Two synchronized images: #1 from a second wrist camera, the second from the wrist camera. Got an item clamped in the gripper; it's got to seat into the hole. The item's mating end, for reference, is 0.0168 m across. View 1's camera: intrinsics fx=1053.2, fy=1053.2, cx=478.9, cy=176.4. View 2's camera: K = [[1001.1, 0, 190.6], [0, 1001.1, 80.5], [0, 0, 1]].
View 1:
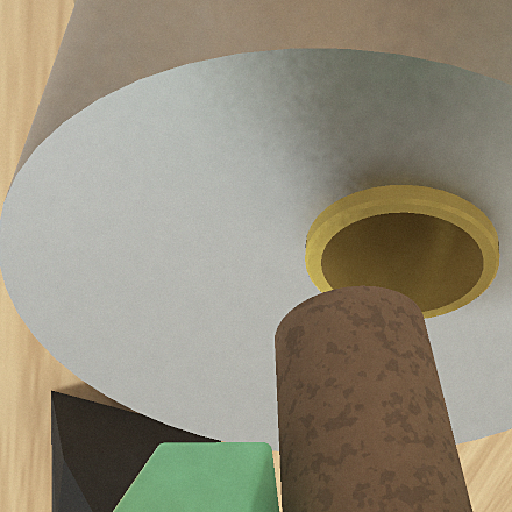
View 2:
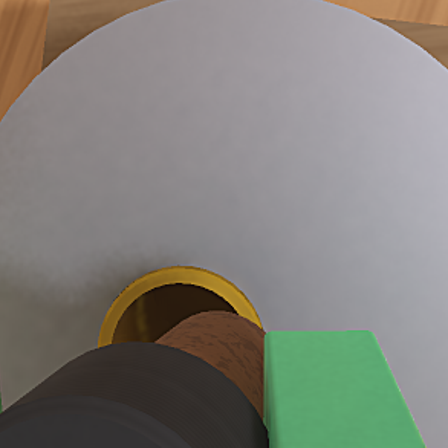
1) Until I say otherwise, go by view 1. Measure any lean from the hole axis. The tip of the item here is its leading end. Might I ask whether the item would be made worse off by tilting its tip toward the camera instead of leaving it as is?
No
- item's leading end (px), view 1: (350, 333)
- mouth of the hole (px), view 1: (402, 265)
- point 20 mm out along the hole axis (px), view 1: (400, 431)
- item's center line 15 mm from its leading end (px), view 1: (369, 464)
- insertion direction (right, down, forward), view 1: [-0.04, -0.73, 0.68]
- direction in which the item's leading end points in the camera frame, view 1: [-0.20, -0.70, 0.68]
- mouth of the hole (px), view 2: (180, 354)
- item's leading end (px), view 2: (219, 377)
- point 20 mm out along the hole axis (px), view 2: (164, 402)
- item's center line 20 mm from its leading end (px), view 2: (175, 437)
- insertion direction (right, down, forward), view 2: [0.07, 0.02, 1.00]
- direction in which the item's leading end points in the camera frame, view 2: [0.24, 0.00, 0.97]
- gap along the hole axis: 8.8 mm
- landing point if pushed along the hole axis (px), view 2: (223, 357)
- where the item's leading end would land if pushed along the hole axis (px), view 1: (354, 265)
